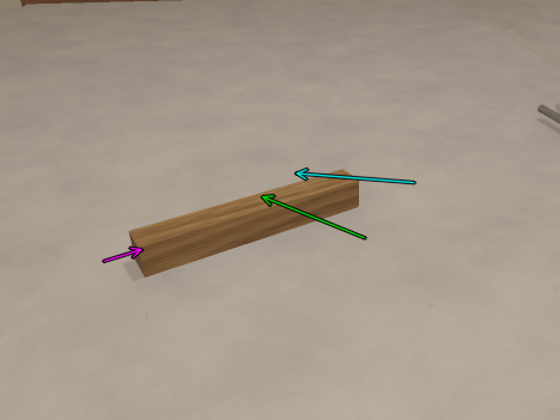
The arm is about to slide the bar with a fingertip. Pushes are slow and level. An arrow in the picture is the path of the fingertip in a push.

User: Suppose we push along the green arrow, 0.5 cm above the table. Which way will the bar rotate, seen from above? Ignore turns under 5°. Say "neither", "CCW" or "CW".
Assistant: CCW

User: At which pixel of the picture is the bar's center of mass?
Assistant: (253, 217)

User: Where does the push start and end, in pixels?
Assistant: From (364, 237) to (263, 196)
